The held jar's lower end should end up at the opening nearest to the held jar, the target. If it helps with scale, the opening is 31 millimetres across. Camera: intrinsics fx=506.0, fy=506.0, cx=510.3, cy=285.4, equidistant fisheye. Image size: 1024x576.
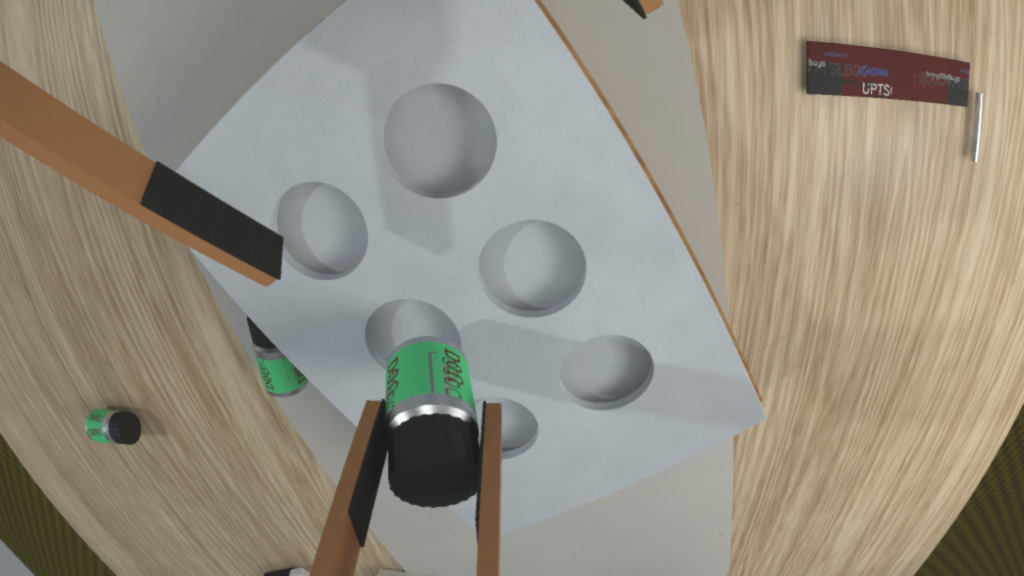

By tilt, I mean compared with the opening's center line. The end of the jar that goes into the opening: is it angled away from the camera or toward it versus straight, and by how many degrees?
Toward the camera, 2°
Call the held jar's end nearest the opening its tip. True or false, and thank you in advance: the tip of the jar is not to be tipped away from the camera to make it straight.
False
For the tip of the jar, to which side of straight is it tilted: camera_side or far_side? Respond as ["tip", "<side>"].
["tip", "camera_side"]
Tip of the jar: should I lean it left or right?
Right.
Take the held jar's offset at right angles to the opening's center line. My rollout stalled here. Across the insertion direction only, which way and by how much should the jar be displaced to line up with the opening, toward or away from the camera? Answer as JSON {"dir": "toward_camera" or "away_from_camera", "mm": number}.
{"dir": "away_from_camera", "mm": 4}
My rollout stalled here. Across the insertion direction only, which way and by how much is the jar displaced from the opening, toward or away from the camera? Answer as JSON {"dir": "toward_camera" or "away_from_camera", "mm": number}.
{"dir": "toward_camera", "mm": 4}
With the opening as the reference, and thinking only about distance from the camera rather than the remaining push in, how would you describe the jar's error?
Closer to the camera than the target
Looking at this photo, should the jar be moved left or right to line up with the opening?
It should be moved left.
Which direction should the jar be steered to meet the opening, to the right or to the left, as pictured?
It should be steered to the left.
